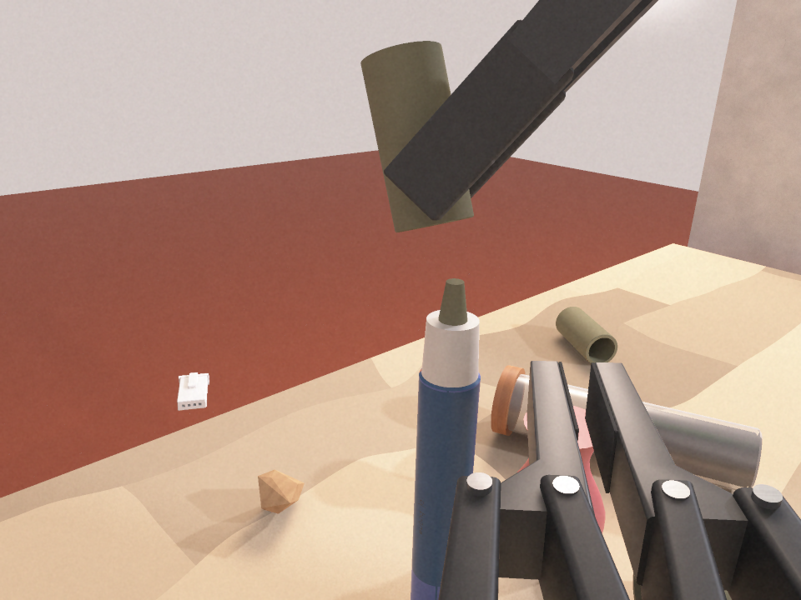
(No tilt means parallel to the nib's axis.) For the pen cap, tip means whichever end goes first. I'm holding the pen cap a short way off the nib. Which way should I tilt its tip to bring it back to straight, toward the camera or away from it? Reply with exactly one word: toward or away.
away

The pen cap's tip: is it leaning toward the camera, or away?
toward

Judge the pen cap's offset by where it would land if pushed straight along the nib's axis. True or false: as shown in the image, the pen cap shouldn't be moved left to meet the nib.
True

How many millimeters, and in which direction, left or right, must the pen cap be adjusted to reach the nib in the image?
5.6 mm, right

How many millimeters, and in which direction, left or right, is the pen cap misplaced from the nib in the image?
5.6 mm, left

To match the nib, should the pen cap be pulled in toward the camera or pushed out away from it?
Pulled in

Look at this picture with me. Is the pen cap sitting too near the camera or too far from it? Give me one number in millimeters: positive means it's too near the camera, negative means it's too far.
-5.0 mm

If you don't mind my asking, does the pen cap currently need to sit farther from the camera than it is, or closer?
closer

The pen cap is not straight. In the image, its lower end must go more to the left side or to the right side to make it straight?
left
